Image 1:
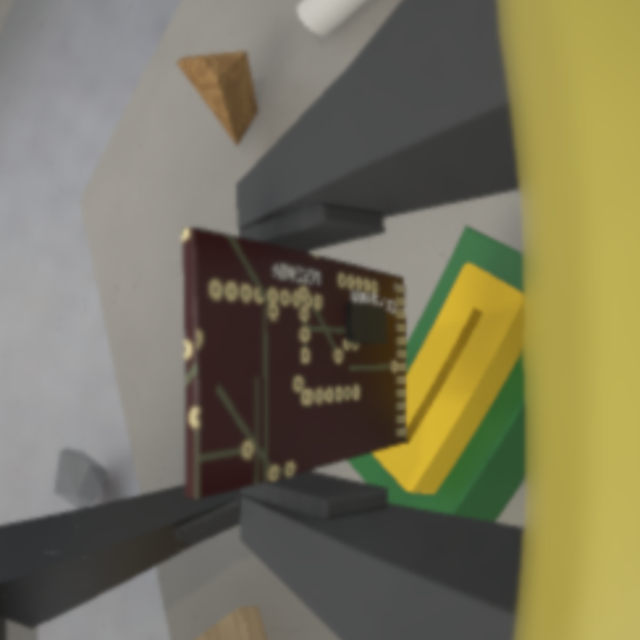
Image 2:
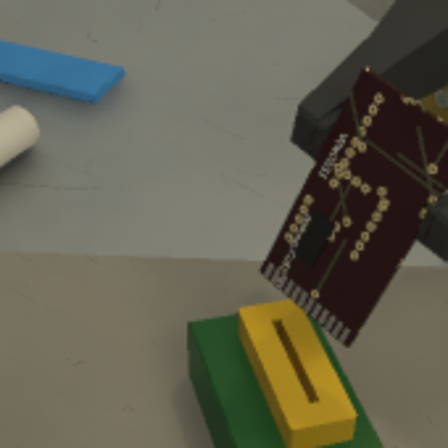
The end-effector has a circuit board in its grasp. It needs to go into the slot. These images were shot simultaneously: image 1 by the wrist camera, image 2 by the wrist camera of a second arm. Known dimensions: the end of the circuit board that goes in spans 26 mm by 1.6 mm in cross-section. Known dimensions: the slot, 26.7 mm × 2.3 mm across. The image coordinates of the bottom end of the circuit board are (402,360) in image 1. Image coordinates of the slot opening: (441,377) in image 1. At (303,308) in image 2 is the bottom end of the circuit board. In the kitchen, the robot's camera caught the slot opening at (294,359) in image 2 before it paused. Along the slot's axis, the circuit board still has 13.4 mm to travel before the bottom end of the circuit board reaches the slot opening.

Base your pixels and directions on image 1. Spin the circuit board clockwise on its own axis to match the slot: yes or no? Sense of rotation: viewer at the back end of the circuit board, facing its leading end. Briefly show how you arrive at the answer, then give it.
Across its leading end, its midline runs from (400,277) to (402,442)
Matched to the slot, that would run from (440,286) to (365,428)
So it's rolled about 32° counterclockwise
Answer: Yes

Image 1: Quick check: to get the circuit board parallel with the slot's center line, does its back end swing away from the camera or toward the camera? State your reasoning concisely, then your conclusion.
If it were straight, the circuit board would be seen about 42° from end-on
It's seen about 23° from end-on
Its back end leans 42 - 23 = 19° toward the camera, so its leading end points away from the camera
Answer: Away

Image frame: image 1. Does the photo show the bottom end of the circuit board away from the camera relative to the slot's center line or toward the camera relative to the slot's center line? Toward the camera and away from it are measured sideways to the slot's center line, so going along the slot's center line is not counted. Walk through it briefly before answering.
Image 1: leading end at (402,360), slot at (441,377)
Image 2: leading end at (303,308), slot at (294,359)
Let g be the gap along the axis, d the offset away from image 1's camera, and s the offset downward in image 1
s ≈ -0.7 mm
In image 1 it looks 6.8 mm out along the axis: 0.62 g + 0.79 d = 6.8
In image 2 it looks 10.8 mm out along the axis: 0.72 g - 0.43 d - 0.54 s = 10.8
Solving: g = 13.4 mm, d = -1.9 mm
Answer: Toward

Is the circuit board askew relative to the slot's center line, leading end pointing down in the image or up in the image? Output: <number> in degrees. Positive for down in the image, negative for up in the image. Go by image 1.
-7
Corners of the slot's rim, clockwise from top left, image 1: (474,307), (483,312), (407,444), (400,437)
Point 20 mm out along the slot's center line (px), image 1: (365,353)
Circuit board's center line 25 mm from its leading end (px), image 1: (325,361)
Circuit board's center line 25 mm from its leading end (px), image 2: (356,214)
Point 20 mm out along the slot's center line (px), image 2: (301,289)
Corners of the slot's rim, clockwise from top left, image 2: (271,320), (280,319), (320,401), (309,403)
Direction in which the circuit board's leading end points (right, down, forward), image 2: [-0.39, 0.75, 0.54]
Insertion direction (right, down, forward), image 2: [-0.04, 0.76, 0.65]
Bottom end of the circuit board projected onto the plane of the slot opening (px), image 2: (299,354)
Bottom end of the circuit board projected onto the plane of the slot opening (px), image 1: (450,375)

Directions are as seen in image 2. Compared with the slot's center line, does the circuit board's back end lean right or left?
Right

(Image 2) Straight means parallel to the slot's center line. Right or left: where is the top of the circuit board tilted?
right

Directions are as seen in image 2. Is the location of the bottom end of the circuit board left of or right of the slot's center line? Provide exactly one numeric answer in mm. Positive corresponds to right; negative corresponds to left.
0.9
